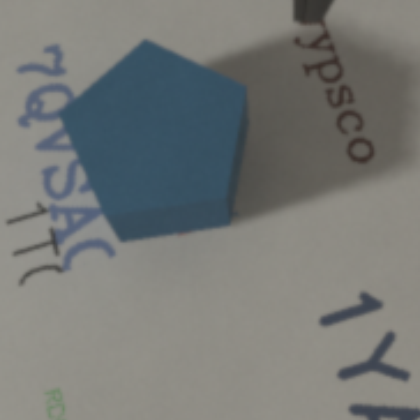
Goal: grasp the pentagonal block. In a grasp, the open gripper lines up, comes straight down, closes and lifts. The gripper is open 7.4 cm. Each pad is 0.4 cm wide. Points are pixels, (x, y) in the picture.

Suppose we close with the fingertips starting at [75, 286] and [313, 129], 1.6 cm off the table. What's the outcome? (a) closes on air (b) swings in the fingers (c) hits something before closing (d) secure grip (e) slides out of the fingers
e
